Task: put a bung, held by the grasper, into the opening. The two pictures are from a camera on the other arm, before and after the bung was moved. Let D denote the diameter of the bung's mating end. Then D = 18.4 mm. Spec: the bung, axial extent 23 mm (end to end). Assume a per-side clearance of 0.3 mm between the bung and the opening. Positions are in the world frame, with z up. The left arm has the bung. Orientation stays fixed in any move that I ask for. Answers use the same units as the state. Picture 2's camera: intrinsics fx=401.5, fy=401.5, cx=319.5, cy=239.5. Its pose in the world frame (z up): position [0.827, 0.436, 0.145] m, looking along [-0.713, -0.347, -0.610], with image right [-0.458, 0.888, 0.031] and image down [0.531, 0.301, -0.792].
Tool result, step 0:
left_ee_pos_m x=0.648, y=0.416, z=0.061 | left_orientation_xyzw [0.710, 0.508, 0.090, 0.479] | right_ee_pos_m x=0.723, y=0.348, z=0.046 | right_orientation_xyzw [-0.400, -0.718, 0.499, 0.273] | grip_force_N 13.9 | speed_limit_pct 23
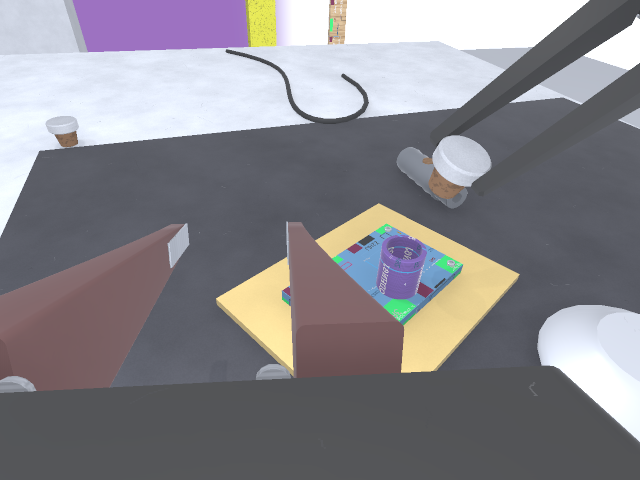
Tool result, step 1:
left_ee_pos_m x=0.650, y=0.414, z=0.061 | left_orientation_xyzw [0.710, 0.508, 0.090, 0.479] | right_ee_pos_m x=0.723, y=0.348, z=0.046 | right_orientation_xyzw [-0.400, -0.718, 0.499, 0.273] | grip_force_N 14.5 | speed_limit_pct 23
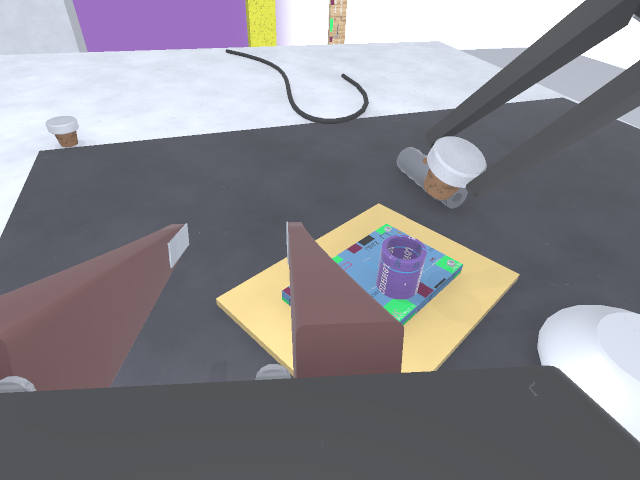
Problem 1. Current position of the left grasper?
x=0.650, y=0.414, z=0.061
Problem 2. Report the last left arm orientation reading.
[0.710, 0.508, 0.090, 0.479]
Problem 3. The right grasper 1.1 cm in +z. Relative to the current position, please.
x=0.000, y=0.000, z=0.011
